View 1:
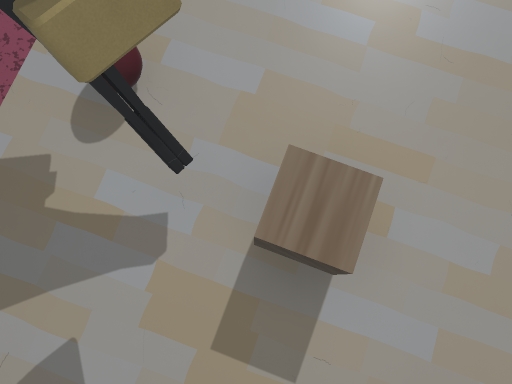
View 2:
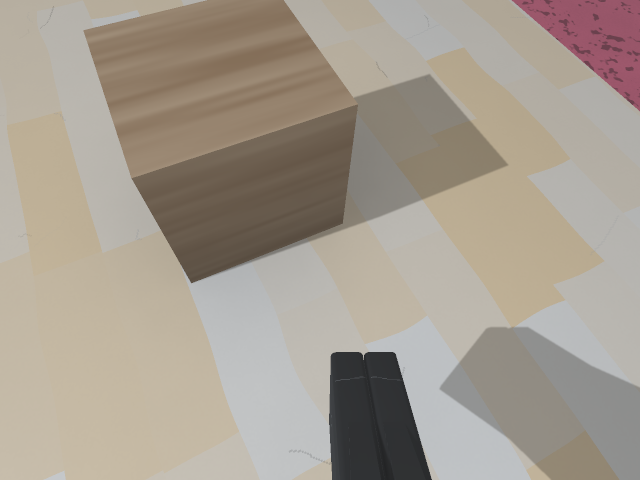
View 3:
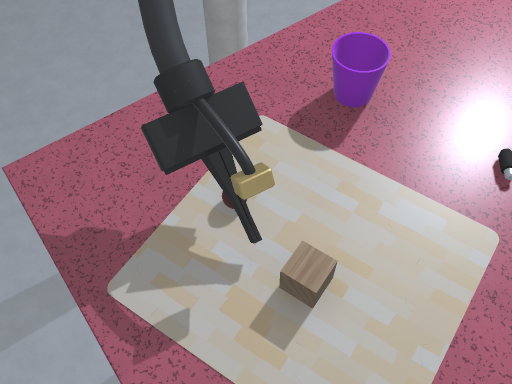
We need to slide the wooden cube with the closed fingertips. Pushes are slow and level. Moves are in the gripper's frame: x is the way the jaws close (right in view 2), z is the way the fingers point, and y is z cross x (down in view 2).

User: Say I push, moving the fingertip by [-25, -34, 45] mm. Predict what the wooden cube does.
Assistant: It slides along with almost no turn.

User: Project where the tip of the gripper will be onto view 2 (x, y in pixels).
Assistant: [250, 156]
